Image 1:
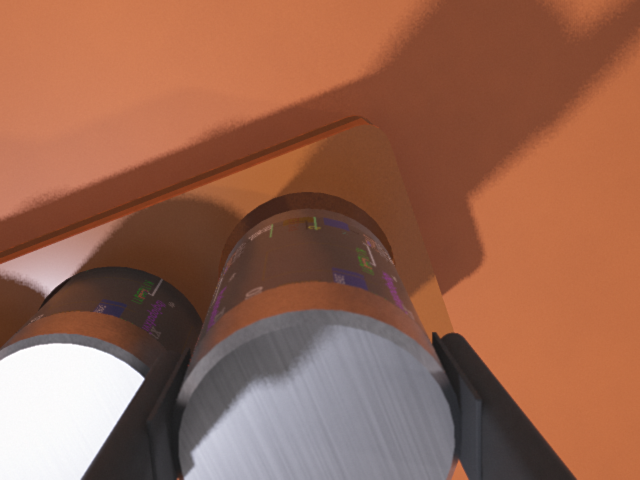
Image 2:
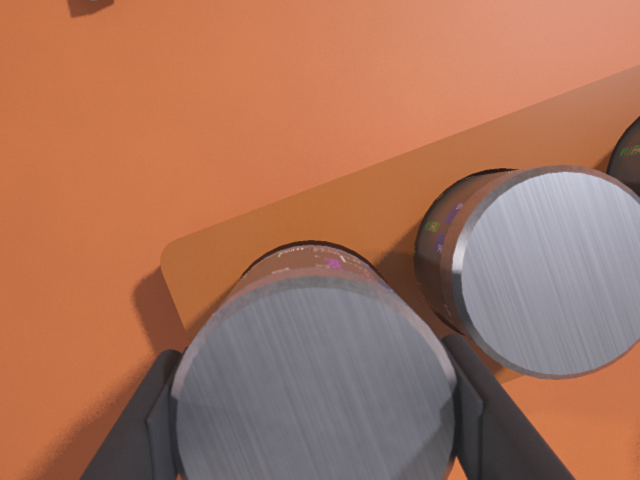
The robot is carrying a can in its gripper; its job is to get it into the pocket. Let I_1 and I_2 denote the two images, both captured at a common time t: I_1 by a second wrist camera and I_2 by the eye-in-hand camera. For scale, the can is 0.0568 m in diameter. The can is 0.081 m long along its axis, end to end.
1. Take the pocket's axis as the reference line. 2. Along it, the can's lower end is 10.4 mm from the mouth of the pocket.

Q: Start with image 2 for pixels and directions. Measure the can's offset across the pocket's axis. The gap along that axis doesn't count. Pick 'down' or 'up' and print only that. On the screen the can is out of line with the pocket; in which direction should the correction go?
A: down

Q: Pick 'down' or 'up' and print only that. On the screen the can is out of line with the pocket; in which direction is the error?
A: up
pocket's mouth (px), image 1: (307, 279)
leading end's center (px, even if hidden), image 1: (309, 293)
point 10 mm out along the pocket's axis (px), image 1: (308, 290)
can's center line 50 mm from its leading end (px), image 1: (313, 370)
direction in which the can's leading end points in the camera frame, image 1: [-0.03, -0.29, 0.96]
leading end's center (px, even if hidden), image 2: (311, 331)
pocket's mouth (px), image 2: (311, 327)
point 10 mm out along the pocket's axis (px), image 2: (311, 333)
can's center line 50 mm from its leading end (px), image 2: (313, 377)
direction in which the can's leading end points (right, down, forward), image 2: [-0.02, -0.07, 1.00]
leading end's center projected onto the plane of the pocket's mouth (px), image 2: (311, 324)
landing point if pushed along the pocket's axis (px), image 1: (308, 281)
